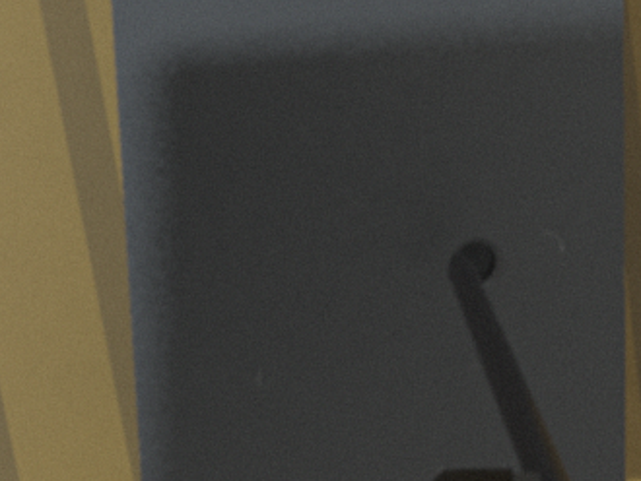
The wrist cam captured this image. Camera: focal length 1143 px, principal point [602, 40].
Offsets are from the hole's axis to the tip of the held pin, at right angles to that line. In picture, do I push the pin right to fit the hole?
Yes
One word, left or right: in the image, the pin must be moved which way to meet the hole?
right
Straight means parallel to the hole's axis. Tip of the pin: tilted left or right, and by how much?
Right by 5°
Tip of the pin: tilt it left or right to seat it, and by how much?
Left by 5°
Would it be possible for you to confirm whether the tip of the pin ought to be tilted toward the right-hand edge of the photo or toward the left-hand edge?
It ought to be tilted toward the left-hand edge.
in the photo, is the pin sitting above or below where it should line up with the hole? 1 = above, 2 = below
1
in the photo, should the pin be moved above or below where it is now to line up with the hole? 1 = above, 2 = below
2
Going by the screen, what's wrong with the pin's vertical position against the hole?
It's high
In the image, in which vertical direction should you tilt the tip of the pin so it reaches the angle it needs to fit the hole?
Down
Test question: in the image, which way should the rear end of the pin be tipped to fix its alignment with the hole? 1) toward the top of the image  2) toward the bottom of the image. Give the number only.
1
